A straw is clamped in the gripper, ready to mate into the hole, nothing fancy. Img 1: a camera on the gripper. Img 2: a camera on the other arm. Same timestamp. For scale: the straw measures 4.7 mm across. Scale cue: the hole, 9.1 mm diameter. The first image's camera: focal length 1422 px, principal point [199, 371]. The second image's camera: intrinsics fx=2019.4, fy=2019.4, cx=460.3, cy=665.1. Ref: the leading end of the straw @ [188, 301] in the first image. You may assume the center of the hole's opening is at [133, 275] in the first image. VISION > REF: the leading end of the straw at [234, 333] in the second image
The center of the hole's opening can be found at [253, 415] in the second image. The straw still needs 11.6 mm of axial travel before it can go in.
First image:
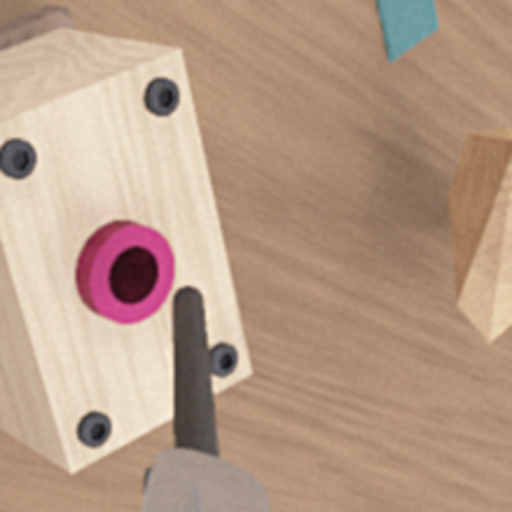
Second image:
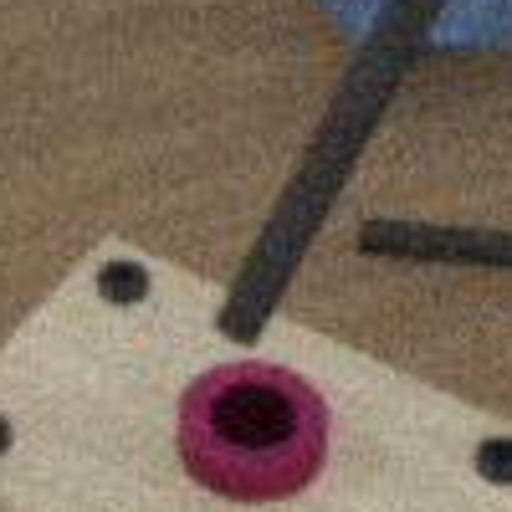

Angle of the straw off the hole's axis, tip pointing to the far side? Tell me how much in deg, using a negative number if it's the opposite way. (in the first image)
32
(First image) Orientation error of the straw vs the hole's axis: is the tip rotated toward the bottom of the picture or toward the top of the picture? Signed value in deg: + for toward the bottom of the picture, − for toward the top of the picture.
-13
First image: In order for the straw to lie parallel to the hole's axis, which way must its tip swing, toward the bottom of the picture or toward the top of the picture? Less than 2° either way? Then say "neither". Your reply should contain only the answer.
Down
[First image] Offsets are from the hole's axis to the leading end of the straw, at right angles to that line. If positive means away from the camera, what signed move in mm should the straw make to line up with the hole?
-2.2 mm
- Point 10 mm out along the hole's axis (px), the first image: [171, 290]
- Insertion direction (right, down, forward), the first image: [-0.58, -0.27, 0.77]
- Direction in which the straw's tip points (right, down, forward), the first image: [-0.02, -0.30, 0.95]
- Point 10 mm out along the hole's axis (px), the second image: [257, 345]
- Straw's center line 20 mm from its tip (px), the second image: [335, 148]
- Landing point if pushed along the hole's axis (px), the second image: [230, 416]
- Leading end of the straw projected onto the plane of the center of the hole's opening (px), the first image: [143, 283]
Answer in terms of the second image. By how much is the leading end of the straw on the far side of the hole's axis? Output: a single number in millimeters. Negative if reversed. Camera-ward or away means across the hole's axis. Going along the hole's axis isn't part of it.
-0.2
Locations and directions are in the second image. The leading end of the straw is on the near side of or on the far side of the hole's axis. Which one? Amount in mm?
0.2 mm to the near side
